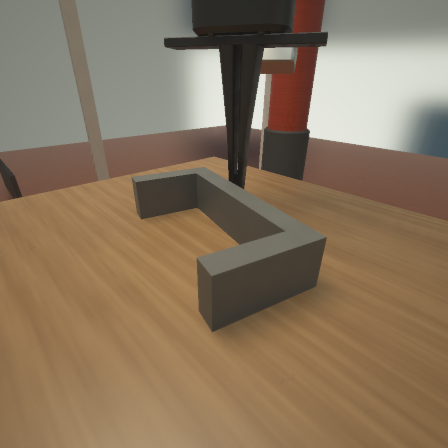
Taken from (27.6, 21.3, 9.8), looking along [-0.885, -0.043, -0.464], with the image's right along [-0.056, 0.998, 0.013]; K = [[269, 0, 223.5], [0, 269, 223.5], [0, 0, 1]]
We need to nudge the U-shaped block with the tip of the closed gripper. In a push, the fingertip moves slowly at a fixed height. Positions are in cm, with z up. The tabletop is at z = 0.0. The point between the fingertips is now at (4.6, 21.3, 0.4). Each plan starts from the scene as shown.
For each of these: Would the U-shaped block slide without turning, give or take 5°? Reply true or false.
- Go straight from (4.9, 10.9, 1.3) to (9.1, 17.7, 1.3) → true
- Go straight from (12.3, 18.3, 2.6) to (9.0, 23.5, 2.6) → true
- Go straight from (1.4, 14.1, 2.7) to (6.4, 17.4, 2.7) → true
